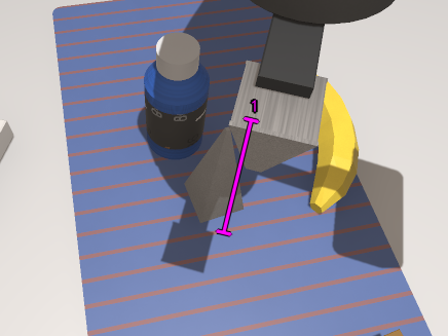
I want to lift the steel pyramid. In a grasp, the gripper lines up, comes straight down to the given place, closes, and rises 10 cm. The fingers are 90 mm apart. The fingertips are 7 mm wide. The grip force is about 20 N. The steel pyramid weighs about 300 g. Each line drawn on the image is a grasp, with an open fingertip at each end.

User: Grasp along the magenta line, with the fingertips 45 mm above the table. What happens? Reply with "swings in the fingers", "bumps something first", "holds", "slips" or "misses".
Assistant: slips
